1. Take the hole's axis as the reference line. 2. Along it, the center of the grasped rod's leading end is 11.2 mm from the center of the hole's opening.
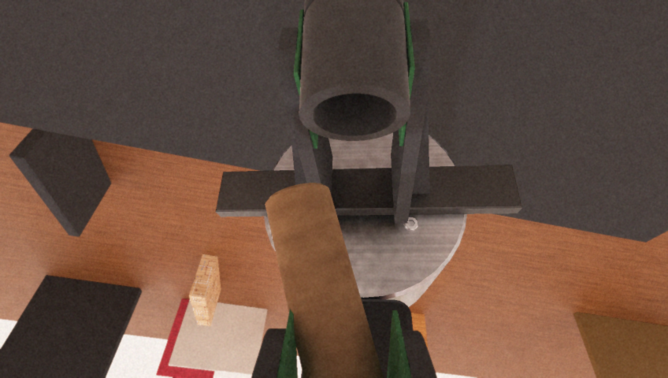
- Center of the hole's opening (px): (354, 117)
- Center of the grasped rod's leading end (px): (297, 194)
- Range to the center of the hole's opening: 6.5 cm
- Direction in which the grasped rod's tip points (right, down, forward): [-0.27, -0.91, 0.32]
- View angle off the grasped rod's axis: 71.7°
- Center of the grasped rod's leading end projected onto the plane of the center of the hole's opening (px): (299, 145)
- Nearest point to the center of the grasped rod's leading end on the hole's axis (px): (354, 174)

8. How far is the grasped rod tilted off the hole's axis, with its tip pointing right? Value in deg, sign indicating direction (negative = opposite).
-16.2

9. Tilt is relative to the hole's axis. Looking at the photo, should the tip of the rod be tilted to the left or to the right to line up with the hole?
To the right.

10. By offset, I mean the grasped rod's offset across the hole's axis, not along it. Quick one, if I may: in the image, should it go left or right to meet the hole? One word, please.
right

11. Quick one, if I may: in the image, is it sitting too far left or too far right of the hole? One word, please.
left

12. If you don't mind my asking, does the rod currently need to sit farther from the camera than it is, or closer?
closer

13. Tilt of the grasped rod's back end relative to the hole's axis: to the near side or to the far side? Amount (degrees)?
1.1° to the near side
